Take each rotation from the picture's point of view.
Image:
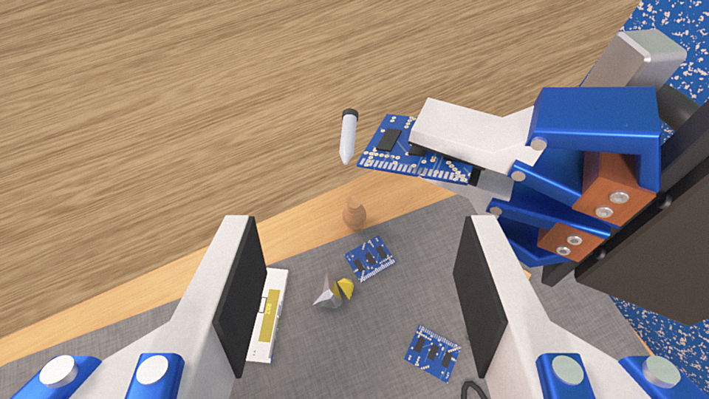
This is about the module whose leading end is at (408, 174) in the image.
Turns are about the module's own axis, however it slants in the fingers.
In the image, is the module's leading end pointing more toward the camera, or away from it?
toward
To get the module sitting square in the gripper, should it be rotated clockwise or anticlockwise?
clockwise
